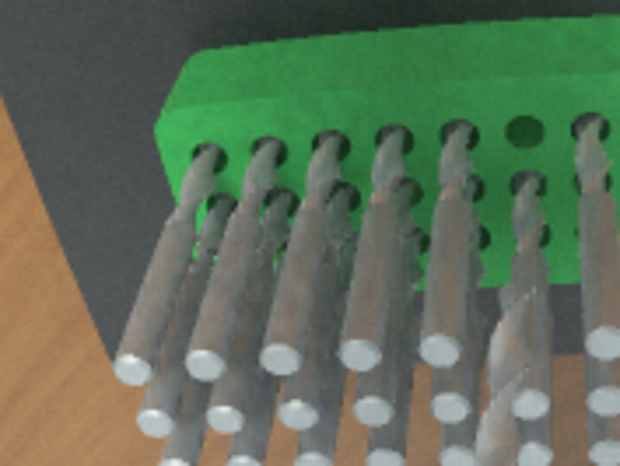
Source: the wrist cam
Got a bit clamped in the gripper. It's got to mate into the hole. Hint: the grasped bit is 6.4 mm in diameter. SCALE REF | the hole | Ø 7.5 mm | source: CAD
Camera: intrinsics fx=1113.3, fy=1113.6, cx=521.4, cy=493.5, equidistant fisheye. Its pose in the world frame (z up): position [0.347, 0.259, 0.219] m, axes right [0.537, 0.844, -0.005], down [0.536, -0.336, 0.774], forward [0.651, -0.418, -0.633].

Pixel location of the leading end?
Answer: (517, 289)

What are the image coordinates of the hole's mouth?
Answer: (525, 132)

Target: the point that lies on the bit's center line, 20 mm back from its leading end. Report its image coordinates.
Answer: (505, 390)

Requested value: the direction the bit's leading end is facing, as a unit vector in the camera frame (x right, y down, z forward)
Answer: [0.09, -0.83, 0.55]

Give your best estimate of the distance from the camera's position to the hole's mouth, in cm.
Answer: 20.7 cm

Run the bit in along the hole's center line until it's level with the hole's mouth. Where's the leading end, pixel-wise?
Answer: (519, 133)

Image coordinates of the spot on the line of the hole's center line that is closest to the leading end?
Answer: (524, 288)

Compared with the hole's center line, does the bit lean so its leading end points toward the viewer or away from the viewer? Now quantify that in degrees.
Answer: 5.7° toward

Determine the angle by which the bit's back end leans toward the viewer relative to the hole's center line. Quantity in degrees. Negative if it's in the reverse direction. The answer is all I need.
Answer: -5.7

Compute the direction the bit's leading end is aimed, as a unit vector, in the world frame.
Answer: [-0.04, 0.12, -0.99]

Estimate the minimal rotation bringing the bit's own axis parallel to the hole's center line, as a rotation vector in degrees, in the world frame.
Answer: [-7, -2, 0]

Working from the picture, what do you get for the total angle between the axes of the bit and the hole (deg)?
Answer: 7.4
